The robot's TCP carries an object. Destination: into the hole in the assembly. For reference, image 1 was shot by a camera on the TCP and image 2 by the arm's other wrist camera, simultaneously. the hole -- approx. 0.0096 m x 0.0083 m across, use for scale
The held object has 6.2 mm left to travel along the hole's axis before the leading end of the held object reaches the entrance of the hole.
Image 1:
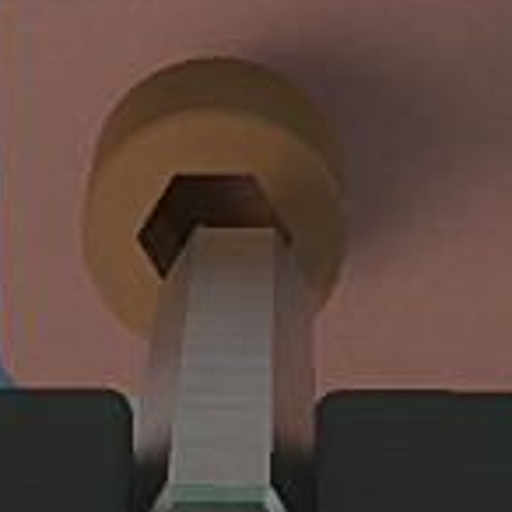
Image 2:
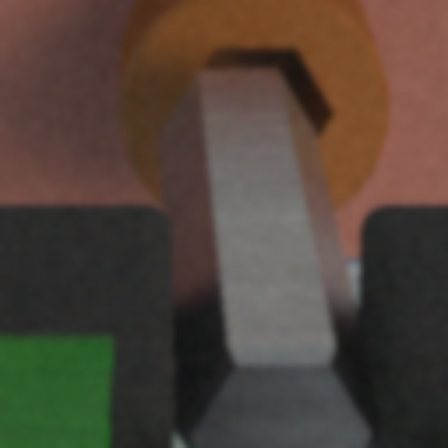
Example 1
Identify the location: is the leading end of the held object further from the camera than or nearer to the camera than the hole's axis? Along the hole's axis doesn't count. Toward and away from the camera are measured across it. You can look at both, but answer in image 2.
Nearer

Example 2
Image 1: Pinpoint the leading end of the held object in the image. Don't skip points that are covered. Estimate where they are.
(235, 288)

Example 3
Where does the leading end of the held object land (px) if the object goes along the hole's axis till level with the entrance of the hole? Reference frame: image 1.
(235, 251)

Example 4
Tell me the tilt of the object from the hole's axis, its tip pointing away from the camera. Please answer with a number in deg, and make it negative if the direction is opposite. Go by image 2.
-2

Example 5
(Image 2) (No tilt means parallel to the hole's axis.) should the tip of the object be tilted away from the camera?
yes

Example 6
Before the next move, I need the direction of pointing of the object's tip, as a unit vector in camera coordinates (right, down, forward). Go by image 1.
[0.07, -0.23, 0.97]

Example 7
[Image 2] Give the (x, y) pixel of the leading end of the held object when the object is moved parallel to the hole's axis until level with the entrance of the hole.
(233, 99)

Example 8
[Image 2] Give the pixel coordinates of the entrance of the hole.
(254, 113)

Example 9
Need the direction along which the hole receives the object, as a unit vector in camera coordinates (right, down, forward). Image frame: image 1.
[0.05, -0.26, 0.96]

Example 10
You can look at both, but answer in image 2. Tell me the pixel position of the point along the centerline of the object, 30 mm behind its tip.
(269, 354)

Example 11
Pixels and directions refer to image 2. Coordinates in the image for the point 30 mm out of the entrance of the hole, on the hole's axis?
(278, 300)

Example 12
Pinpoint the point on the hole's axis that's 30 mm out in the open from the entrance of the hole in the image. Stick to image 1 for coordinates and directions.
(209, 445)

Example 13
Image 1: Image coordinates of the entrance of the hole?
(214, 238)

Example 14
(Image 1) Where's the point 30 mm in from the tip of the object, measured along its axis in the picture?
(222, 496)

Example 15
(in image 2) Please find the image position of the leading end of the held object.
(236, 131)
